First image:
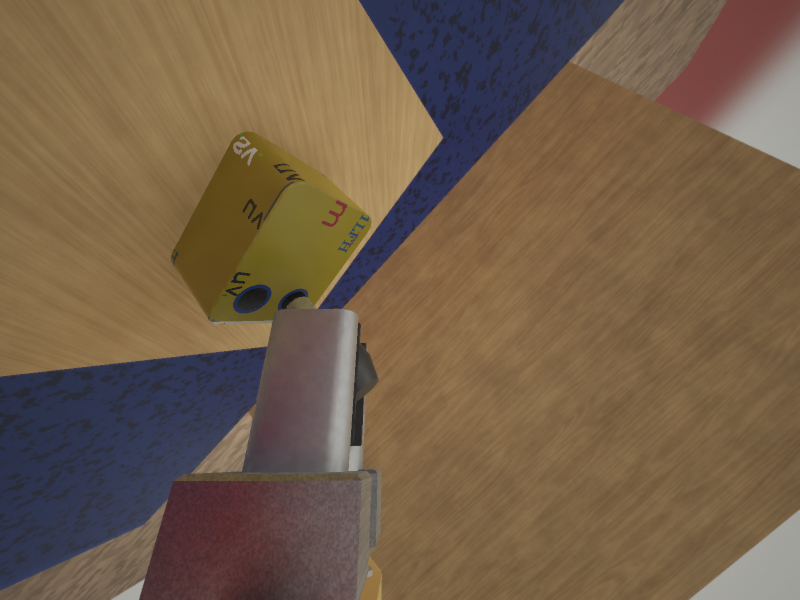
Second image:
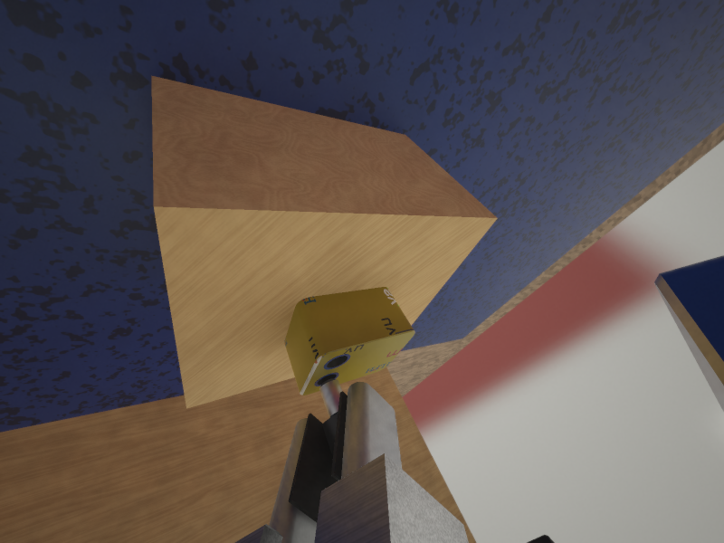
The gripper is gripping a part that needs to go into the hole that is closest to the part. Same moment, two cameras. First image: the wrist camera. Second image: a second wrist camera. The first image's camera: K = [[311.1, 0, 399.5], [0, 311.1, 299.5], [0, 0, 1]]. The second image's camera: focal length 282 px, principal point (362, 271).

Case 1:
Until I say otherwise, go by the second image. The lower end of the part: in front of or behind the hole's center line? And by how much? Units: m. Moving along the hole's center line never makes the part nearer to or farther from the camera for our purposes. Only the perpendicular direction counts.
In front, 0.0001 m
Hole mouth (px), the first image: (293, 301)
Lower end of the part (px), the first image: (295, 303)
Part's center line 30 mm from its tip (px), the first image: (351, 373)
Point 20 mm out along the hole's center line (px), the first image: (328, 345)
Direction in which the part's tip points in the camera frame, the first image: [-0.66, -0.67, 0.35]
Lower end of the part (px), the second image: (328, 382)
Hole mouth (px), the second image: (326, 379)
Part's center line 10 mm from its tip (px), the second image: (337, 406)
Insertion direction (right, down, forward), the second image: [-0.42, -0.72, 0.55]
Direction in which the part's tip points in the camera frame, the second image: [-0.42, -0.72, 0.55]
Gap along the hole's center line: 0.0013 m
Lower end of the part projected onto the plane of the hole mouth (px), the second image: (327, 379)
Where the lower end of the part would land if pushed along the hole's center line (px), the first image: (293, 301)
